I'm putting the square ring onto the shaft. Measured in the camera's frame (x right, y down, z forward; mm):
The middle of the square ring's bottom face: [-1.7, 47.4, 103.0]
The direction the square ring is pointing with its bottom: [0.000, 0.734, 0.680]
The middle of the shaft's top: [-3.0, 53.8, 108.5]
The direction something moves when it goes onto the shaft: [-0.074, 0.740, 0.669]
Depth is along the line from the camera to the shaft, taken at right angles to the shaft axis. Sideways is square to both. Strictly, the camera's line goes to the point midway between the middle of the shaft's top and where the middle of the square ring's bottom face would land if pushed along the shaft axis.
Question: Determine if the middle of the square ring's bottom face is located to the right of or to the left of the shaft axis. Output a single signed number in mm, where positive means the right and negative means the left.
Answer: +0.7

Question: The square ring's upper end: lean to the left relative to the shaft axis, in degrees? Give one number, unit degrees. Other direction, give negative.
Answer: +4

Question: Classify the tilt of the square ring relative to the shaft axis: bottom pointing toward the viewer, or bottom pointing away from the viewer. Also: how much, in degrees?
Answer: 1° away
